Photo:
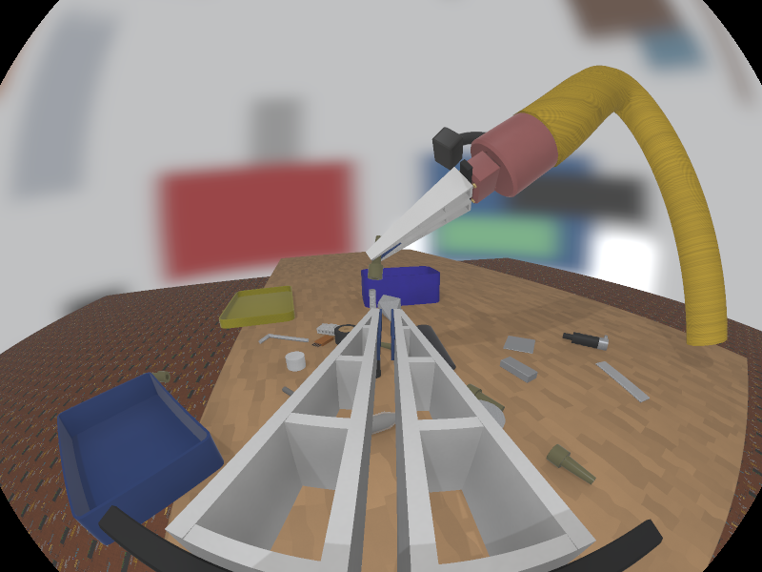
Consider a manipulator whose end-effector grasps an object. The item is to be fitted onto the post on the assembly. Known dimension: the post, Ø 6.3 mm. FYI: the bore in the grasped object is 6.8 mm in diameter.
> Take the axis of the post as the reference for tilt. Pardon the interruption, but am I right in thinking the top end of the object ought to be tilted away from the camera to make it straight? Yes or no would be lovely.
No

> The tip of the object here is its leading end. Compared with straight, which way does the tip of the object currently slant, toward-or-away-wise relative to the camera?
Toward the camera

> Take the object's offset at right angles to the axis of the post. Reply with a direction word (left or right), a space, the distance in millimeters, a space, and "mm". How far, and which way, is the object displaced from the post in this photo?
right 2.8 mm

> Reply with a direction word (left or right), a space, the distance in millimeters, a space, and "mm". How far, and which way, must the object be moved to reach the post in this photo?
left 2.8 mm

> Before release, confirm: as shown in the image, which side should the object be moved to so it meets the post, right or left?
Left

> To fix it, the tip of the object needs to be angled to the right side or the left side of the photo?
It needs to be angled to the right side.

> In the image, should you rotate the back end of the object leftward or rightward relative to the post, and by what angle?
Leftward, 8°
